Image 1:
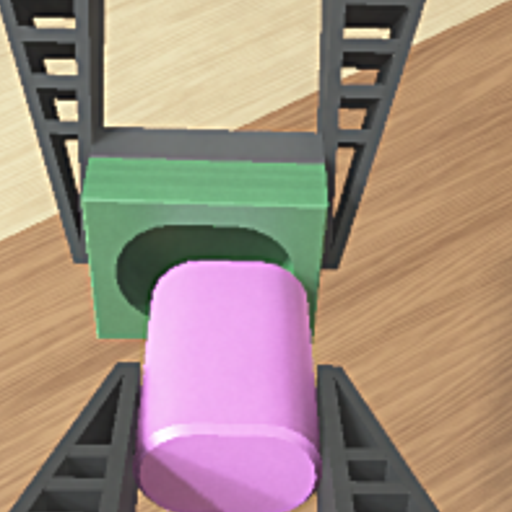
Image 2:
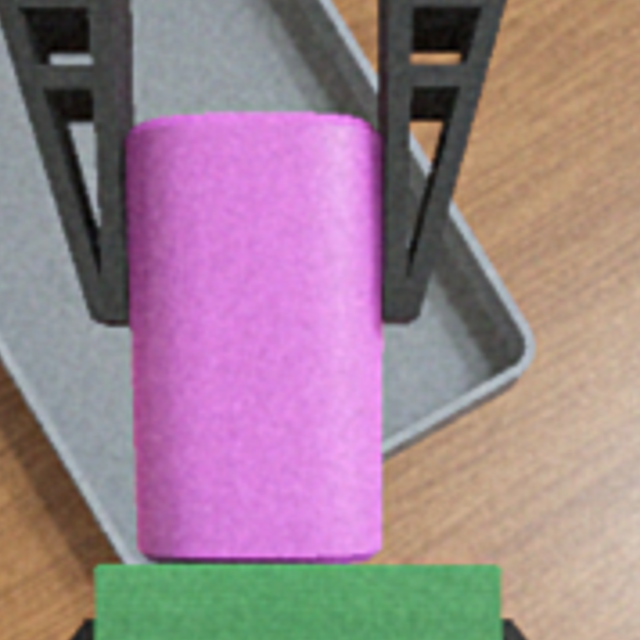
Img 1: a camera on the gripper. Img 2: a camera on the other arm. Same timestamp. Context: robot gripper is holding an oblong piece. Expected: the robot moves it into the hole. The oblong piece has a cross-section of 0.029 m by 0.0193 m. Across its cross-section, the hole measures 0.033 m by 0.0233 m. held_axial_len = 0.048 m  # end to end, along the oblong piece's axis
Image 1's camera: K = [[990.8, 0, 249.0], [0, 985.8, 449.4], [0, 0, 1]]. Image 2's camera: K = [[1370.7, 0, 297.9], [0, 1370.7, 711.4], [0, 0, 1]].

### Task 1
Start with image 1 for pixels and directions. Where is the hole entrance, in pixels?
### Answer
(205, 277)
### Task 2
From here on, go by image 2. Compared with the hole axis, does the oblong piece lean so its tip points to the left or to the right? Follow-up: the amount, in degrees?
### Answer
0 degrees
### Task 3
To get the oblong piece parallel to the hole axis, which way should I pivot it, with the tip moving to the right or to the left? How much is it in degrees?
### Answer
0 degrees
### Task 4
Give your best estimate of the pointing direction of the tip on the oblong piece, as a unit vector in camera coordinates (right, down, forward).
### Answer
[0.01, 0.98, 0.22]
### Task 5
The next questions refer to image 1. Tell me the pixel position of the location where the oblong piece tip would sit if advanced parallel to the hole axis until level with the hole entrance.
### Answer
(230, 298)
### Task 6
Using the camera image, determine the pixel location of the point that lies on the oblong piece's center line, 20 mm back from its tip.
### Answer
(229, 367)
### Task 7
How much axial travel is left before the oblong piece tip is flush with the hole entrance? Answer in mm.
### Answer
1 mm
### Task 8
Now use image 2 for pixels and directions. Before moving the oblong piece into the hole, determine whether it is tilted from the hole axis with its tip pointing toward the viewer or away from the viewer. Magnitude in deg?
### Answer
8 degrees away
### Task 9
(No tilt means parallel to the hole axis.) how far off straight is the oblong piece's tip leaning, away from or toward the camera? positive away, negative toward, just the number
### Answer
+8°
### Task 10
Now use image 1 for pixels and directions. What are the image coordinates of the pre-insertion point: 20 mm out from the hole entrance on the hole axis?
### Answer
(201, 352)
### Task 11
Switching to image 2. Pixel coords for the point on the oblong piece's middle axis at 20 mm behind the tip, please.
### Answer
(257, 386)
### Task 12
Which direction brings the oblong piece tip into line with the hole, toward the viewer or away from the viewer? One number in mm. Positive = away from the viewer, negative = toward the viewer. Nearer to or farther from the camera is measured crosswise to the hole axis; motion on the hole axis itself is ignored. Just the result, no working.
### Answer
-5
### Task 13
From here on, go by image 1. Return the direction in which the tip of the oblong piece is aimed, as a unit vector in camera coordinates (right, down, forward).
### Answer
[-0.01, -0.66, 0.75]
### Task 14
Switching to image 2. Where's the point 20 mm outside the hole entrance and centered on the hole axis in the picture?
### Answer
(298, 392)
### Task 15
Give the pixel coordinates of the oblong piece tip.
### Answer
(259, 558)
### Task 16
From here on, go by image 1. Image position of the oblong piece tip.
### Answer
(230, 303)
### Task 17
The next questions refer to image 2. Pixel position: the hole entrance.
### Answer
(298, 568)
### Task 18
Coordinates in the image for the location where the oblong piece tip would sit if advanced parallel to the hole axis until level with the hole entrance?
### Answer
(259, 569)
